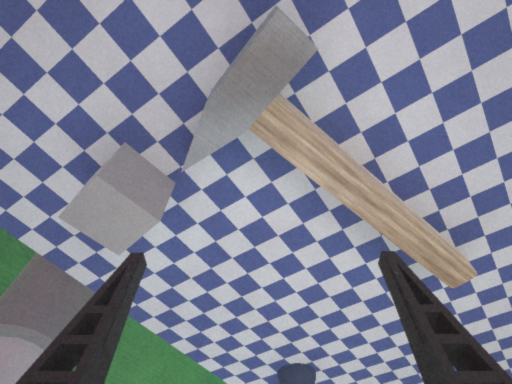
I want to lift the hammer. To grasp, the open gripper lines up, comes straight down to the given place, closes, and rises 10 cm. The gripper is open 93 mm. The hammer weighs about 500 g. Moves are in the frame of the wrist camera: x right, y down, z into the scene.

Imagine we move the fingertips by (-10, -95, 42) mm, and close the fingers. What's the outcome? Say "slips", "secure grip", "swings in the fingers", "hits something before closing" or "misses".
swings in the fingers

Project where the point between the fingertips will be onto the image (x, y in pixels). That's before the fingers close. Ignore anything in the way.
(241, 61)

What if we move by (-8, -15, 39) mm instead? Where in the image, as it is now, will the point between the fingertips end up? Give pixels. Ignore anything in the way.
(244, 212)

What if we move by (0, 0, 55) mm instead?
(260, 237)

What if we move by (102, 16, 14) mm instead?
(492, 287)

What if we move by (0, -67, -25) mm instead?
(263, 65)
